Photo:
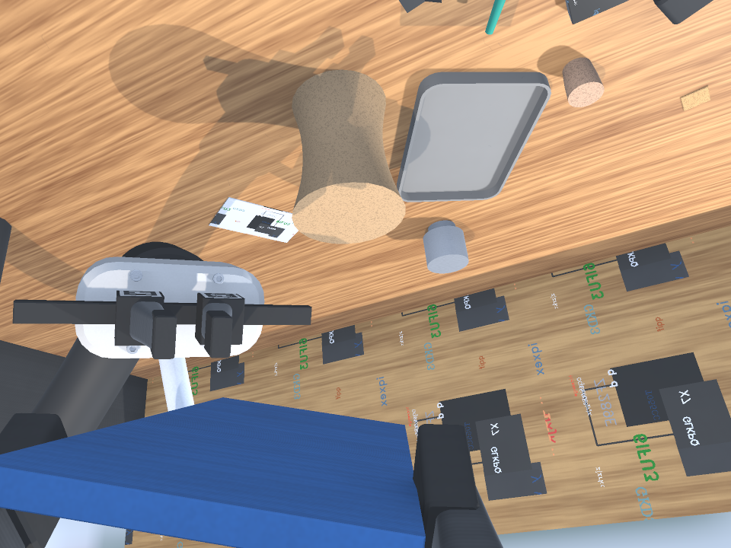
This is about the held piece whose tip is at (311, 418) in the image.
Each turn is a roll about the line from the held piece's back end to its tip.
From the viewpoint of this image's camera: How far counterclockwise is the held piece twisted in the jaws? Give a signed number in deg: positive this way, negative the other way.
-7
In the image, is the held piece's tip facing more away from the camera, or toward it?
Away
